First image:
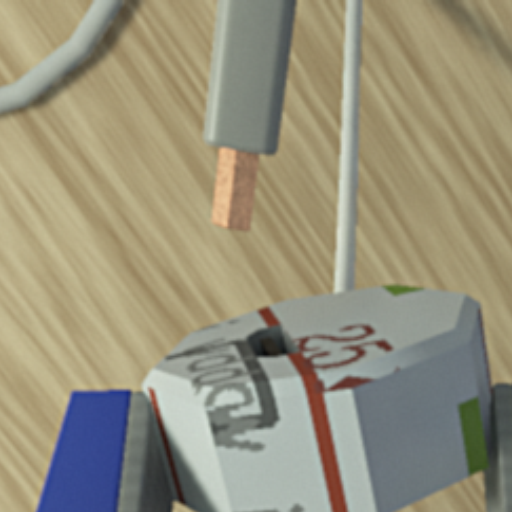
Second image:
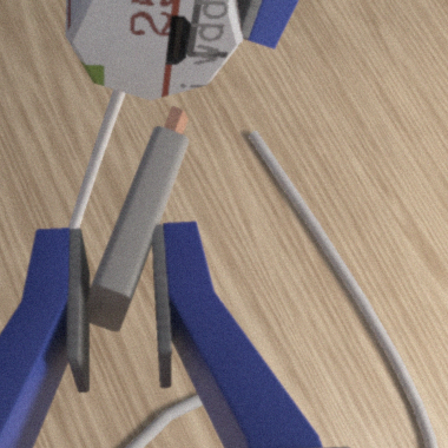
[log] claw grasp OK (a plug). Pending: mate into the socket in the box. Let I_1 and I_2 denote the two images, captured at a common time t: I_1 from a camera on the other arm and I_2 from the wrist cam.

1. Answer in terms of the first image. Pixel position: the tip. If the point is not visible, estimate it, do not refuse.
[231, 221]
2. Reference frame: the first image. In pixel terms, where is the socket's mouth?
[270, 341]
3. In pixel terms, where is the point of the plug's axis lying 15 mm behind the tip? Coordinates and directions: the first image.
[246, 91]
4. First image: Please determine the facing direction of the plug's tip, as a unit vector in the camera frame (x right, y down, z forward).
[-0.17, 0.92, 0.35]
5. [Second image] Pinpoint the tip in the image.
[175, 127]
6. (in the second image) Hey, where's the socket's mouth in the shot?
[178, 41]
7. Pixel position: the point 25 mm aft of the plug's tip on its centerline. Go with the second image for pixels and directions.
[144, 209]
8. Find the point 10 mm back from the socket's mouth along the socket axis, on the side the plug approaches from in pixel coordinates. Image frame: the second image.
[181, 74]
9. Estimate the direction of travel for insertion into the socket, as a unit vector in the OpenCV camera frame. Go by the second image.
[-0.05, -0.90, 0.43]
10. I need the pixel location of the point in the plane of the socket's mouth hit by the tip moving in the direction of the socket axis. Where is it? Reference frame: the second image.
[171, 90]
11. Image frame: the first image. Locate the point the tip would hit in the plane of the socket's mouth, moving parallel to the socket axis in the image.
[252, 314]
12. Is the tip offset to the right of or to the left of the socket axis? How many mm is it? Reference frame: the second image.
Left, 2.5 mm
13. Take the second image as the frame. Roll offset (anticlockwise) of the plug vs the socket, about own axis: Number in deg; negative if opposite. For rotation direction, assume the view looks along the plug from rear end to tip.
-7
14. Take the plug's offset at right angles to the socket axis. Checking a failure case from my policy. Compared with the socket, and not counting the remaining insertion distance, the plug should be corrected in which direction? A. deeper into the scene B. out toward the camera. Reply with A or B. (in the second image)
B
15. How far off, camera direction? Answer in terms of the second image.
15.4 mm too far from the camera.
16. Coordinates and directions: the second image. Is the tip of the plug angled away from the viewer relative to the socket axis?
Yes
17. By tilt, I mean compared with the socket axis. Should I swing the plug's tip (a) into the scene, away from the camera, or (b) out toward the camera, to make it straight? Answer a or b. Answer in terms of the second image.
b
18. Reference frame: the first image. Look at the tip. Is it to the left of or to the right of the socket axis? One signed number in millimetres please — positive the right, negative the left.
-1.4
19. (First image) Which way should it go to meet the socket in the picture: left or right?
Right
